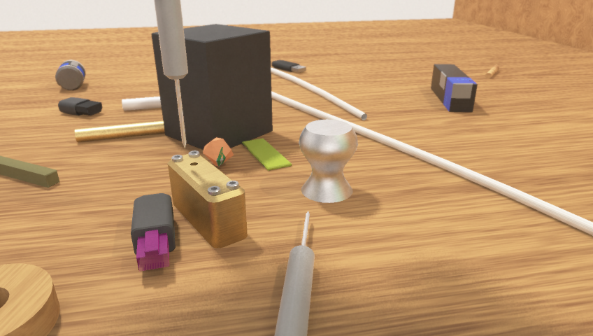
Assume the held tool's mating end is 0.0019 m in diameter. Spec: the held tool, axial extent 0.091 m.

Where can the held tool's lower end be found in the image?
[184, 147]
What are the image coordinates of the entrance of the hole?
[193, 164]
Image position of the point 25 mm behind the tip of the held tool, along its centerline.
[178, 95]
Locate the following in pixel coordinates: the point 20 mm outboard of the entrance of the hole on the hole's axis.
[189, 124]
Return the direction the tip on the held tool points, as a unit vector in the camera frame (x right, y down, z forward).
[0.00, 0.90, 0.43]
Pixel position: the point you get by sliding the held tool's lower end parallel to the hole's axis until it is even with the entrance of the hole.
[187, 166]
